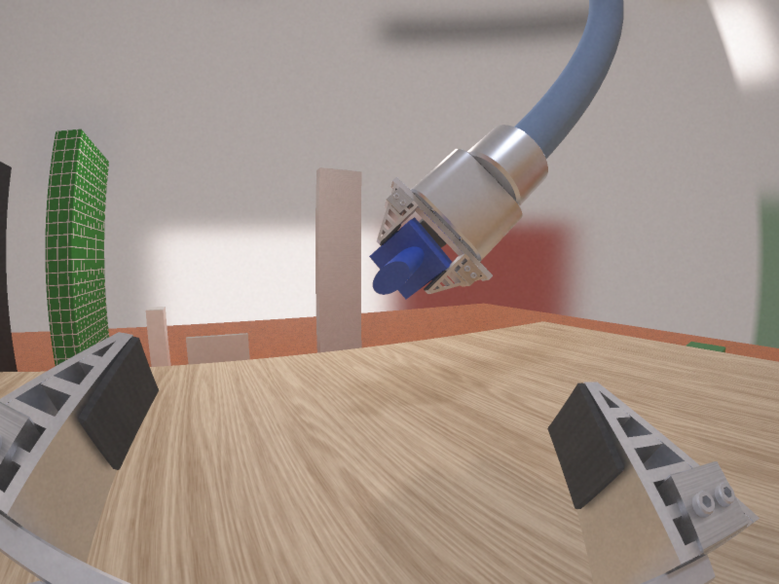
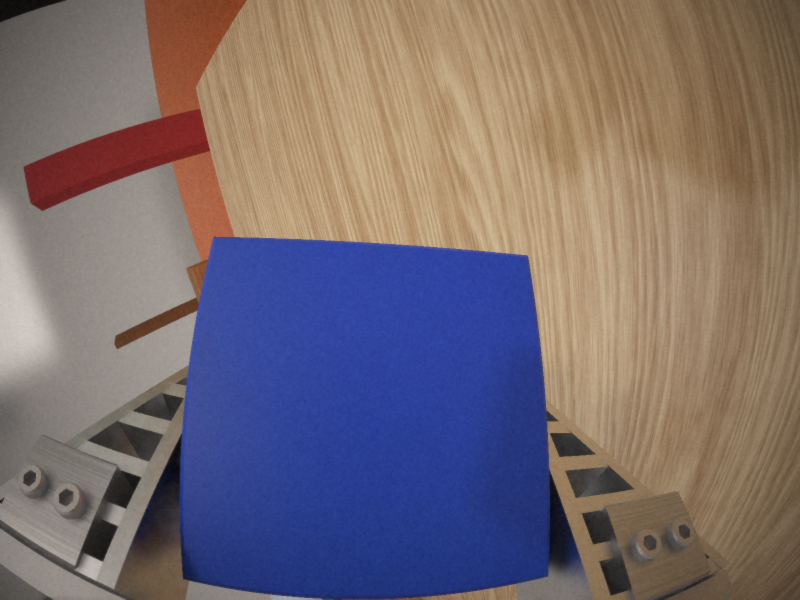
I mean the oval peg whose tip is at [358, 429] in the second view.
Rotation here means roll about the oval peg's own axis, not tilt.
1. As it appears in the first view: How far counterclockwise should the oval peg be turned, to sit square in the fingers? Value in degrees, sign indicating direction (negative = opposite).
4.2

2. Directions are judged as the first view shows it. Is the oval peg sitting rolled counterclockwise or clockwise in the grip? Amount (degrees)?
4.2° clockwise

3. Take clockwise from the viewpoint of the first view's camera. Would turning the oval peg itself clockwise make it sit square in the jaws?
no

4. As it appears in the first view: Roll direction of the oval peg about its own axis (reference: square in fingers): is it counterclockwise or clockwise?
clockwise
